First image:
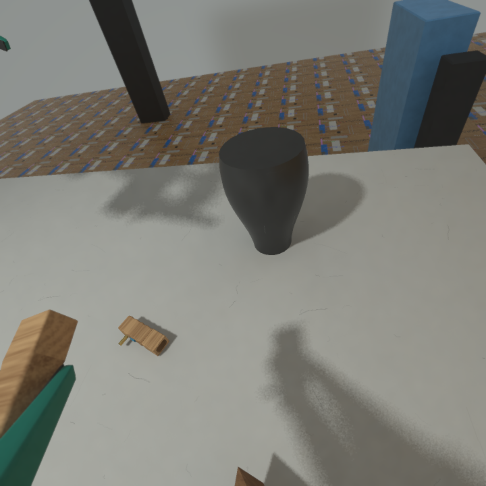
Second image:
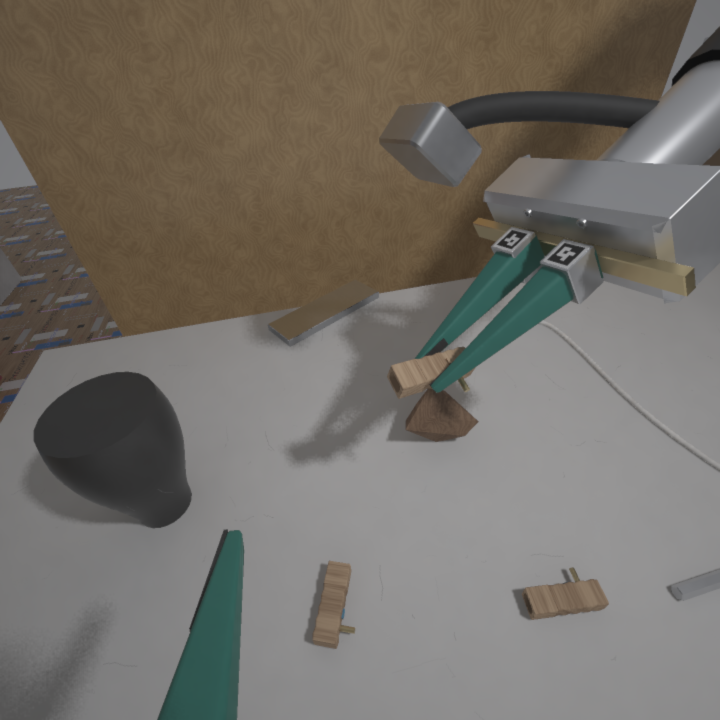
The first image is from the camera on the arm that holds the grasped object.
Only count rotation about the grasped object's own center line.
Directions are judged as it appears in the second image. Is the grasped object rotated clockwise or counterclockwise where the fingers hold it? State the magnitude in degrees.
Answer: 28° clockwise
